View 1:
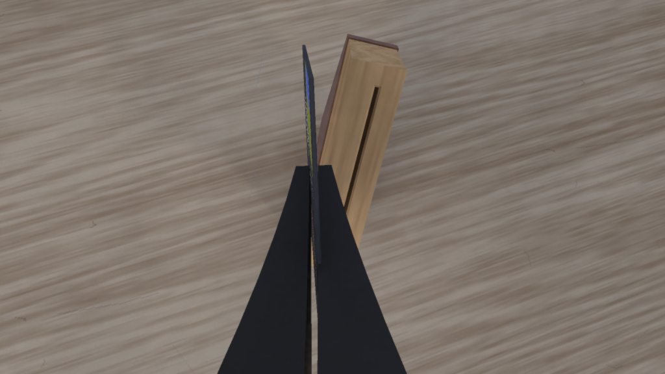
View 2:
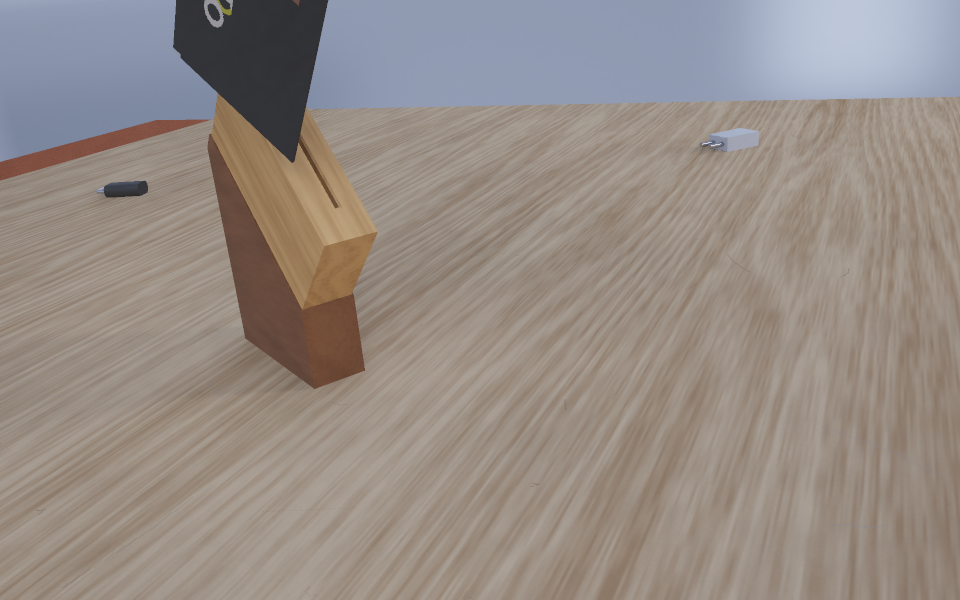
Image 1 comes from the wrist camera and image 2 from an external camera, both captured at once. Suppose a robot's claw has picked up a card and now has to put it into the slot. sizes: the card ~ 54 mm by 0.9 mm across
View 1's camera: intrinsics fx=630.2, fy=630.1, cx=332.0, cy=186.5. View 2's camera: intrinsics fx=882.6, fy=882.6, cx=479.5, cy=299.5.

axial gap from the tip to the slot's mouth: 7.5 mm
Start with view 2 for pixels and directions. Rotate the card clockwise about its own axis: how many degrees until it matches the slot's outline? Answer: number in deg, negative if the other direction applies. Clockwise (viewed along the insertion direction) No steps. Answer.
15
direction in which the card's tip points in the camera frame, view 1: [-0.06, -0.28, 0.96]
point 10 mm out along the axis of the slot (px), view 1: (357, 179)
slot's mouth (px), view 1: (356, 167)
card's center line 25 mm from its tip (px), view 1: (309, 153)
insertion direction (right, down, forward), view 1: [0.00, -0.38, 0.92]
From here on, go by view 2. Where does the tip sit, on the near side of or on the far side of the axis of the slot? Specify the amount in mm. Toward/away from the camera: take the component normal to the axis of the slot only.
1.3 mm to the near side
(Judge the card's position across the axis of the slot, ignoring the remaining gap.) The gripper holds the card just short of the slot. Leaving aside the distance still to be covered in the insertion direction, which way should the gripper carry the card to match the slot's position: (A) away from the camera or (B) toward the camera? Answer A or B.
A
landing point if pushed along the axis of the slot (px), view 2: (229, 122)
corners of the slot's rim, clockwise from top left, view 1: (374, 90), (378, 91), (339, 238), (336, 237)
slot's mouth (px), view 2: (298, 136)
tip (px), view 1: (307, 134)
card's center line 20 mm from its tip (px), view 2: (239, 48)
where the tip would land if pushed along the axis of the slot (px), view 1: (308, 127)
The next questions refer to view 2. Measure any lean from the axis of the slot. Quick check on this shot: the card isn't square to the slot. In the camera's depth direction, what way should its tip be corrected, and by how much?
Away from the camera, 7°
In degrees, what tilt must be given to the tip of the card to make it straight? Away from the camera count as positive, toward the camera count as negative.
+7°
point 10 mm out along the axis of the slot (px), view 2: (304, 114)
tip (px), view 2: (231, 105)
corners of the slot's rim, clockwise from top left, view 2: (261, 74), (264, 73), (337, 203), (334, 204)
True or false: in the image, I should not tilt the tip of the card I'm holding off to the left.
False
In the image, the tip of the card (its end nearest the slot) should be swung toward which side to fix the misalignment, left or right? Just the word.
left
